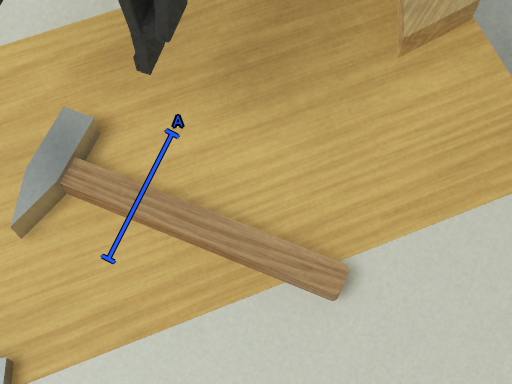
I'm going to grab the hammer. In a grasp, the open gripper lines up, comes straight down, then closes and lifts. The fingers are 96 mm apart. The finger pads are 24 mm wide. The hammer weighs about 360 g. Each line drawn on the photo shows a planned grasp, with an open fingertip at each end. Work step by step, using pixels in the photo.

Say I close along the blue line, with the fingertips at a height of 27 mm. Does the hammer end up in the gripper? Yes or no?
Open fingertips: (108, 259) and (172, 133)
Way in: clear.
Between the pads: nothing. They close 9 mm short of it.
Answer: No
